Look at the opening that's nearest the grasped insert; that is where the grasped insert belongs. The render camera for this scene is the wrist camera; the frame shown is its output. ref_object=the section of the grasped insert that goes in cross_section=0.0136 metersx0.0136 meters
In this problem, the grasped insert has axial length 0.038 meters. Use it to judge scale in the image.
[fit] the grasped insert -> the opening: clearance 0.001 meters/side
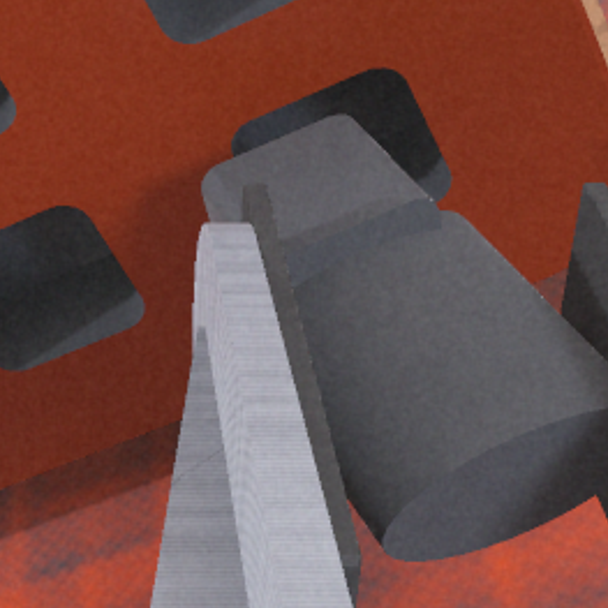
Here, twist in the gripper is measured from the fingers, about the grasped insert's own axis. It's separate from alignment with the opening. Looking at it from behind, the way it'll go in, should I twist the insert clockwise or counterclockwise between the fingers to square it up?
clockwise
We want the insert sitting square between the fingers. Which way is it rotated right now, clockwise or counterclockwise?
Right now it's rotated counterclockwise, by 17.2°.
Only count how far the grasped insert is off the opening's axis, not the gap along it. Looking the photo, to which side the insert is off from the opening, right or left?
Left
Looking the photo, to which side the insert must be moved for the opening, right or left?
Right
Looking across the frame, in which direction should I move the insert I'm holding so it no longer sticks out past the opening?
To the right.
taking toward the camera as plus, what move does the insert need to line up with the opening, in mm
-2.3 mm
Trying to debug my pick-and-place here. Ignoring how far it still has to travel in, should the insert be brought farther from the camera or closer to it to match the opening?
Farther
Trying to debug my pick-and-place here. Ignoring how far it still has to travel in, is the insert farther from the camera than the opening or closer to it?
Closer
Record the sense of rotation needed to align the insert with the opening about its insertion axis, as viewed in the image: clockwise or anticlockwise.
anticlockwise
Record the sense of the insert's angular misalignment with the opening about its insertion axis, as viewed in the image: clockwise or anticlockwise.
clockwise
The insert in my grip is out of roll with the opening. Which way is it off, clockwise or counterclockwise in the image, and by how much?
Clockwise, by 12.2°.
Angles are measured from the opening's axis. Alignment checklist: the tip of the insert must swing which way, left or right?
right
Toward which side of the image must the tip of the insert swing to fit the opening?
Right
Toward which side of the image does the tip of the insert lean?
Left
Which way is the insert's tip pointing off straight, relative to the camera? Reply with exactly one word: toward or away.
away
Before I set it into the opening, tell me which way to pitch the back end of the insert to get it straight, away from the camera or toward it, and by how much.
Away from the camera by 2.4°
